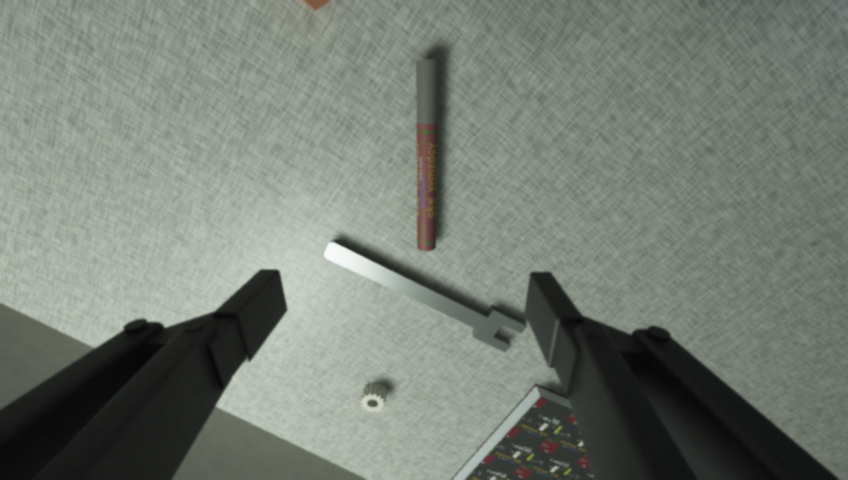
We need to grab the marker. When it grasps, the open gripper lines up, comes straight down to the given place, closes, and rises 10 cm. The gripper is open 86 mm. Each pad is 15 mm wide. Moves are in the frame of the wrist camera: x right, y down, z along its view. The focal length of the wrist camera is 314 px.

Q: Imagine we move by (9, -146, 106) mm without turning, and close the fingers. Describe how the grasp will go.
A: It's held firmly, and lifts cleanly.

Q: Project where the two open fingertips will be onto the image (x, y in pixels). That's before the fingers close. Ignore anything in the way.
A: (364, 55) and (489, 54)

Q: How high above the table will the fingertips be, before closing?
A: 4 mm

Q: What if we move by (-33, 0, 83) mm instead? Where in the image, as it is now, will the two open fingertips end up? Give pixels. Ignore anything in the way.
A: (291, 268) and (429, 270)

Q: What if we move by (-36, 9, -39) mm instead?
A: (57, 353) and (423, 360)

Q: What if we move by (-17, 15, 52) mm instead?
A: (296, 303) and (461, 305)

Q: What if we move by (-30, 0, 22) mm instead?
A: (236, 282) and (437, 284)

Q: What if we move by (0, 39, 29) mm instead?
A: (313, 366) and (504, 369)

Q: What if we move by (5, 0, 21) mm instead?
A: (317, 282) and (521, 284)

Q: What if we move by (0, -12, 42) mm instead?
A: (322, 252) and (498, 254)

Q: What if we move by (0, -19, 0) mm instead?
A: (284, 236) and (526, 238)
